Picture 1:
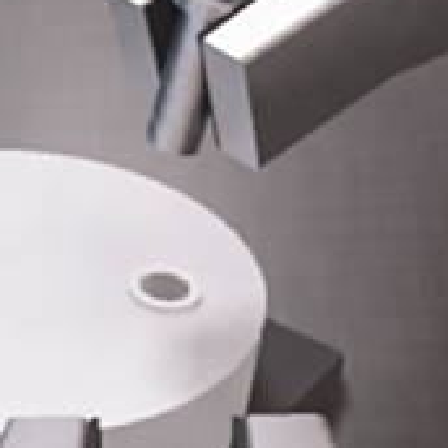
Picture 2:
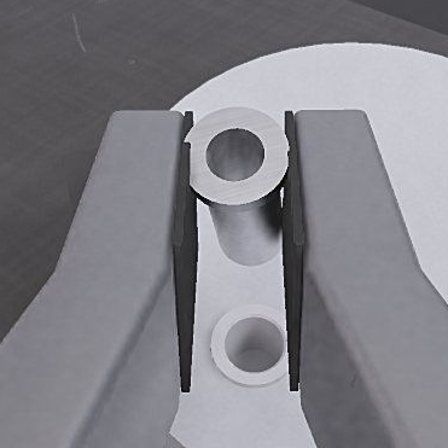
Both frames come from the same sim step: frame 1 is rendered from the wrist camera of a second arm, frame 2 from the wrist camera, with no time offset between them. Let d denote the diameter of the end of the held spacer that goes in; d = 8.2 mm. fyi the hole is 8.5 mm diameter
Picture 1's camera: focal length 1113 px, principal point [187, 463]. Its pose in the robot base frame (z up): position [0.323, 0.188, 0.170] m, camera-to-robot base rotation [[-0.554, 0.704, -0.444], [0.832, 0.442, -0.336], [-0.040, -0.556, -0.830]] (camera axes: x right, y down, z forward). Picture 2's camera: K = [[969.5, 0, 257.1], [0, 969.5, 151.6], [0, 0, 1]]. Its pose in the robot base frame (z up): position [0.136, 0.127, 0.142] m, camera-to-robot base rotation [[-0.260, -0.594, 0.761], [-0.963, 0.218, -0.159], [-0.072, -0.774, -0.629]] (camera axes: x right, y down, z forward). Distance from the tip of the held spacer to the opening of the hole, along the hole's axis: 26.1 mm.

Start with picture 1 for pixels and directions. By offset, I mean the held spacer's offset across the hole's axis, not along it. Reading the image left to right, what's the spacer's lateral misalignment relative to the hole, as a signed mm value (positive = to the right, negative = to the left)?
-1.6 mm

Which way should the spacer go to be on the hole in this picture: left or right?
right

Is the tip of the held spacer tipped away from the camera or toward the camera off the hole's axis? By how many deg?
3 deg toward

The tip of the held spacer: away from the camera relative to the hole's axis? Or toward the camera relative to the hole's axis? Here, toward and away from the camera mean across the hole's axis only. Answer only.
Toward

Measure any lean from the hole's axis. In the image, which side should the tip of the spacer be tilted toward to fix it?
Right
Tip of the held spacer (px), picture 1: [172, 142]
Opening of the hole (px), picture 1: [165, 285]
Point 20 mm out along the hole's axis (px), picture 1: [179, 174]
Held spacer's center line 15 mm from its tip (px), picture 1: [201, 43]
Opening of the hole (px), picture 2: [254, 343]
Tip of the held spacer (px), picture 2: [251, 234]
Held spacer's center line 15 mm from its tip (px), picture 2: [240, 182]
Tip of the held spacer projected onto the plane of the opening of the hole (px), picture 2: [251, 325]
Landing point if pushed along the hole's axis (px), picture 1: [154, 291]

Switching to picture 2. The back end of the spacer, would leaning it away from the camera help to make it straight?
Yes

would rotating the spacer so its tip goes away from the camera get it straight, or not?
no
